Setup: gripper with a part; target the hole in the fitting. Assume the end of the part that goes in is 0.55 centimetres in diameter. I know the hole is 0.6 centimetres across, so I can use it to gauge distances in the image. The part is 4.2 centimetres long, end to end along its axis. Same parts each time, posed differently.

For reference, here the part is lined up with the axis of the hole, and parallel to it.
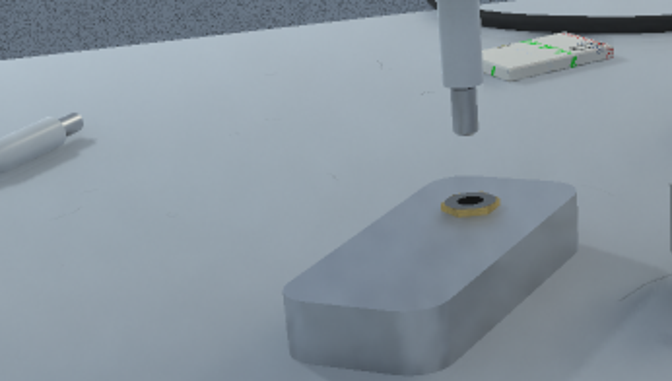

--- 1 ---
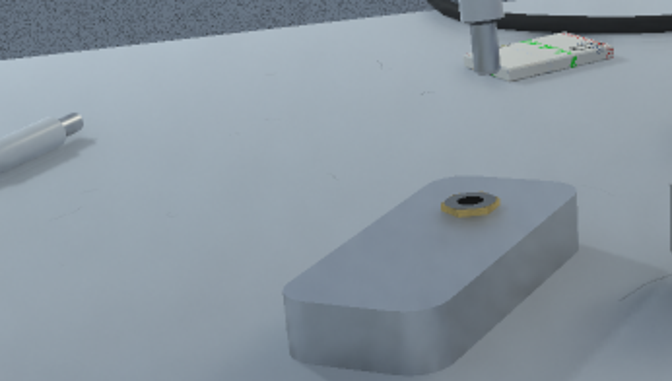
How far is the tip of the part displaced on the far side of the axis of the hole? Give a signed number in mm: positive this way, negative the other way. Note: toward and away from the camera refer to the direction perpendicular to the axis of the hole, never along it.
-7.8
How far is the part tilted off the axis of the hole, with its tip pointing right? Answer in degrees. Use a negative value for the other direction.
3
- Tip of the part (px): [488, 74]
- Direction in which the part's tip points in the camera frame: [0.13, 0.96, 0.26]

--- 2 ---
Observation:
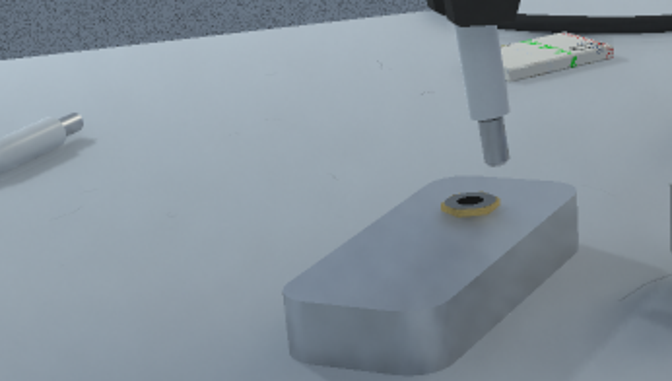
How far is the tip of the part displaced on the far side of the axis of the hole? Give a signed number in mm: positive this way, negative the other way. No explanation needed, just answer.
1.4
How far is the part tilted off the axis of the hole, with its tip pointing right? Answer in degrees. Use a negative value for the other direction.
6
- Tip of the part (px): [497, 163]
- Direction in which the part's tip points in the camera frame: [0.19, 0.90, 0.39]

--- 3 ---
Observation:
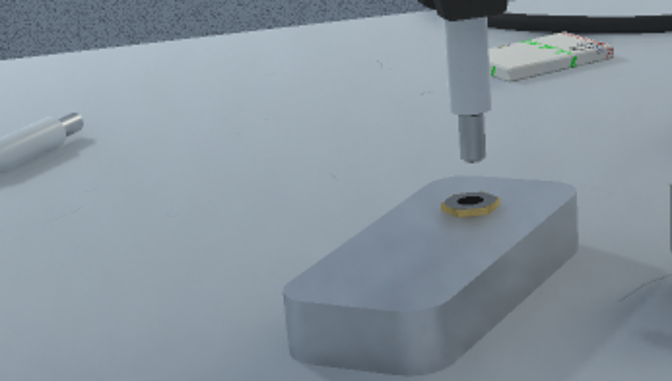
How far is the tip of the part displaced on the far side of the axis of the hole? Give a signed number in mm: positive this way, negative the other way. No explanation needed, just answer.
-4.0
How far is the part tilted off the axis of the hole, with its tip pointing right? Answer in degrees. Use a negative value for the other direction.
0
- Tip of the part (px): [473, 160]
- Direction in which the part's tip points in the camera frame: [0.09, 0.90, 0.43]

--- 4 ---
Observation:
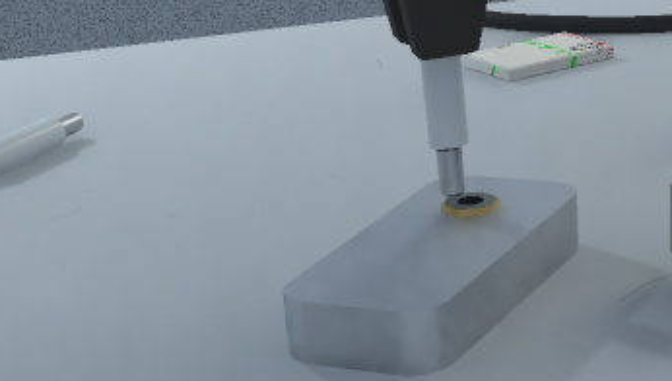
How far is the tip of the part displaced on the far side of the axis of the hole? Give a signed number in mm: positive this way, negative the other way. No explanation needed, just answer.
-0.7
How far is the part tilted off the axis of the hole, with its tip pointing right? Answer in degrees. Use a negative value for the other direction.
2
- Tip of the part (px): [453, 195]
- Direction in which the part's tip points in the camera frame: [0.12, 0.93, 0.34]

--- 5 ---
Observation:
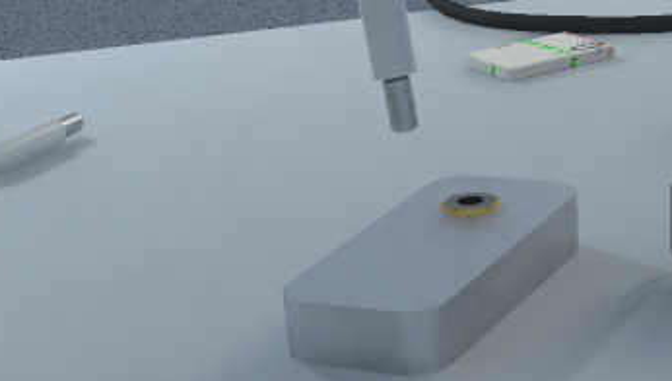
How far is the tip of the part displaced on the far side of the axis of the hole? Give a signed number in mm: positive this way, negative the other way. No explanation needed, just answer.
-29.6
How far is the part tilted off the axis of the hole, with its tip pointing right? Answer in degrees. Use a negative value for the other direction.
6
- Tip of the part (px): [405, 131]
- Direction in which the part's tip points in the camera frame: [0.20, 0.94, 0.29]

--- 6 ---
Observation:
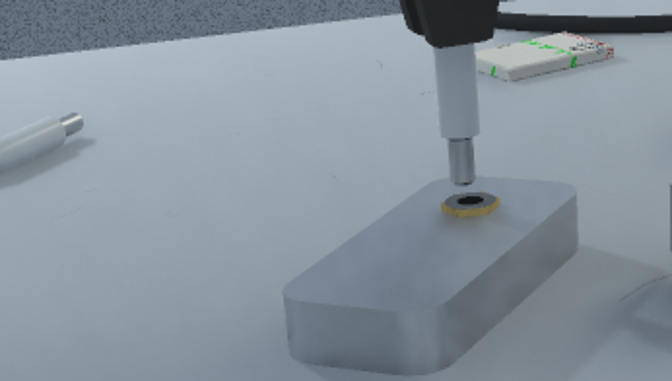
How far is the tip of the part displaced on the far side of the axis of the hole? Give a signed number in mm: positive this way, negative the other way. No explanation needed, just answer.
1.6
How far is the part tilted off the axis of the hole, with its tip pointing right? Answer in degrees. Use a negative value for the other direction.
0
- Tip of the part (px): [463, 183]
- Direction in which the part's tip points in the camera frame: [0.10, 0.91, 0.41]

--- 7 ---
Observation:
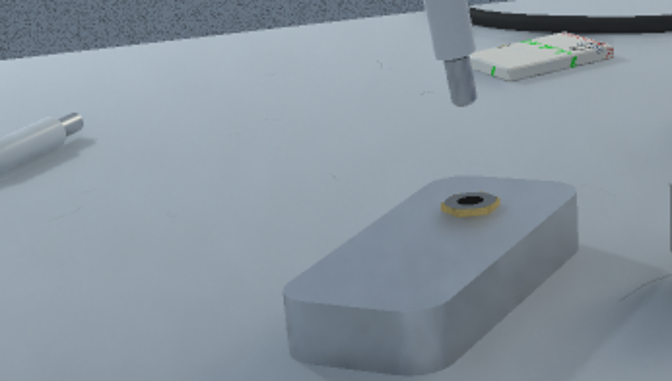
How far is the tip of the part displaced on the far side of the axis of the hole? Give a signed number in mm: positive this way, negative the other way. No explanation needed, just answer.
-1.7
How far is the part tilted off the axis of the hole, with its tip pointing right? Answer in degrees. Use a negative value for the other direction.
7
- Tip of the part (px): [465, 103]
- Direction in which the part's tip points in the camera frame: [0.22, 0.87, 0.45]
